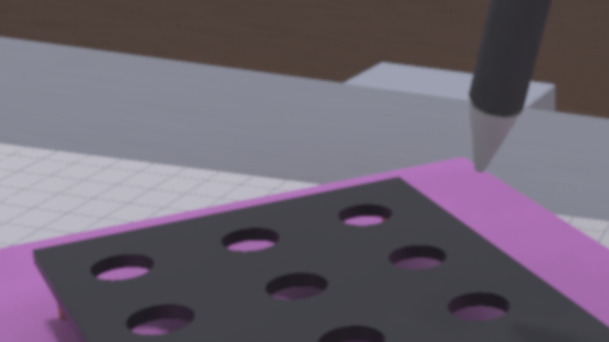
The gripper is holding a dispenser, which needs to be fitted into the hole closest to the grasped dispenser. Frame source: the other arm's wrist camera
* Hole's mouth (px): [478, 306]
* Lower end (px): [479, 169]
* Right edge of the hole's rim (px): [510, 305]
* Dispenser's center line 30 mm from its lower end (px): [509, 46]
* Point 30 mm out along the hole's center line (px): [478, 178]
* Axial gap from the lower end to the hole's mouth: 31.4 mm
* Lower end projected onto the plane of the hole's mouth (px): [479, 302]
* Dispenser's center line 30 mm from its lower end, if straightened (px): [479, 33]
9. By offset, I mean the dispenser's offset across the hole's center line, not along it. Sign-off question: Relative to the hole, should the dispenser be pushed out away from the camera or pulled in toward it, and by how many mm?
In toward the camera, 1.9 mm
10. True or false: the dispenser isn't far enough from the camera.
False
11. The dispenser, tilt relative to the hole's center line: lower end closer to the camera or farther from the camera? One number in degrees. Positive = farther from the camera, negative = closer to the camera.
+11
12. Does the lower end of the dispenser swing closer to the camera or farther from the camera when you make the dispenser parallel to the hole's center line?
Closer
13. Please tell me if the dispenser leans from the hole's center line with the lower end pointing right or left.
Left
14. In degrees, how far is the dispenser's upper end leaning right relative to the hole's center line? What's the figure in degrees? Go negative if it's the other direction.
+12
